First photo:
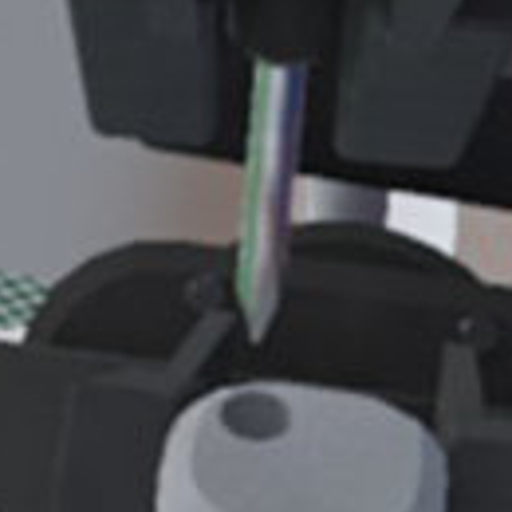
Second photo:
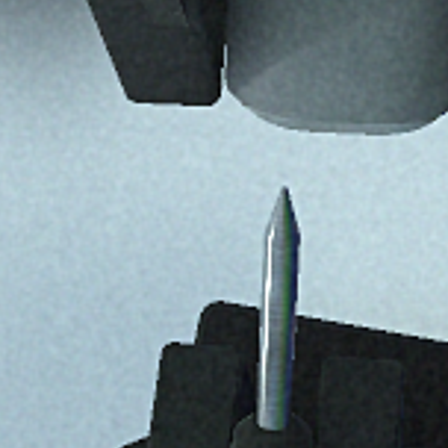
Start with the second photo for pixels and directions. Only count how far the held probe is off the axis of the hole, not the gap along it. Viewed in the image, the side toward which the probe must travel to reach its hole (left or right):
Right
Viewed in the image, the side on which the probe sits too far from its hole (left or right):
Left
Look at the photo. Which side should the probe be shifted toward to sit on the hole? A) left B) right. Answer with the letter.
B
